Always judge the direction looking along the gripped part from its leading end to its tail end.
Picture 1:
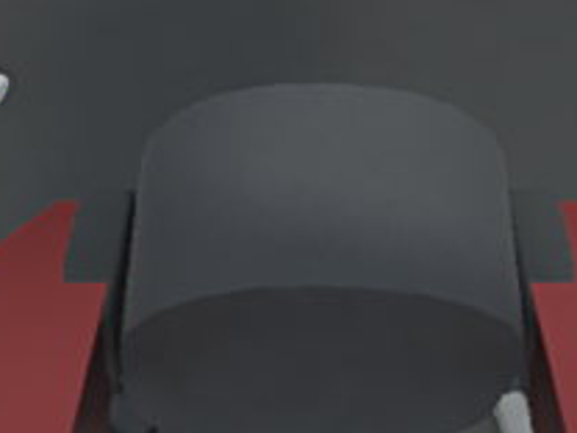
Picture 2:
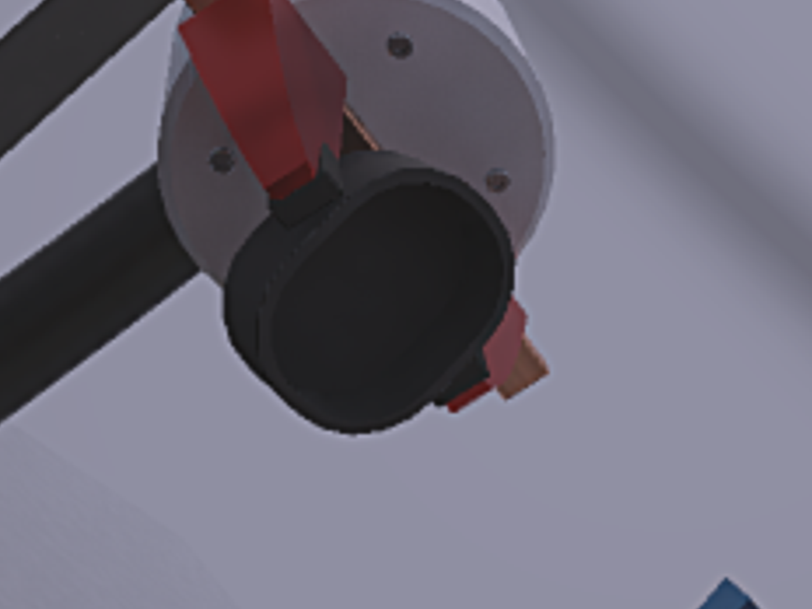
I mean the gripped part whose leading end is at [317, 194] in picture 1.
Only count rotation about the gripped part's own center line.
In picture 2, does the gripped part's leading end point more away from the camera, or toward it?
toward
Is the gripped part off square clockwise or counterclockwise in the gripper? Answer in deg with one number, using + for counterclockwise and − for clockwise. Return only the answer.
5
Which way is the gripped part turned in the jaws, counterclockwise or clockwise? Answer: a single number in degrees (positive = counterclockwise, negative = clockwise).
5
